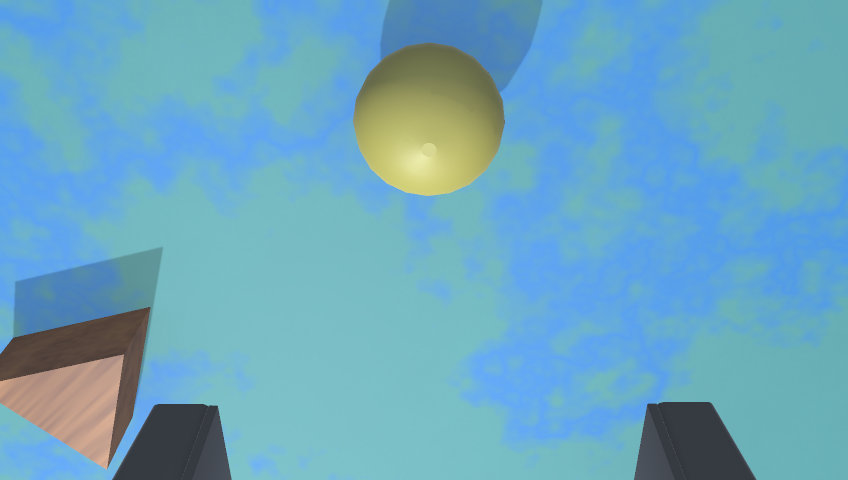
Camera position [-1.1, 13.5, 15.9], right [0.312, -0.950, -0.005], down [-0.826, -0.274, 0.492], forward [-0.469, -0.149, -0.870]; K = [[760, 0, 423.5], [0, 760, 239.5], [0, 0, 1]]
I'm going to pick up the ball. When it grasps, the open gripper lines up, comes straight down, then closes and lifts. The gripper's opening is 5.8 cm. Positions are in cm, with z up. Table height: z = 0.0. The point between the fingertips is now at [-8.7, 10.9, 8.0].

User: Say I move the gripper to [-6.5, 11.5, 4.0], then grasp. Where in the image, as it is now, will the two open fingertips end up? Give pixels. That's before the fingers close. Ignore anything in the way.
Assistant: [273, 192] and [607, 190]

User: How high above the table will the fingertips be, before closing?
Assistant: 4.0 cm

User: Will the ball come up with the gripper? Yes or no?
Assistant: No

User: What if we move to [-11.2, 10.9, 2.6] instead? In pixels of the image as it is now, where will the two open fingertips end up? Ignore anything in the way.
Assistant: [263, 356] and [527, 354]
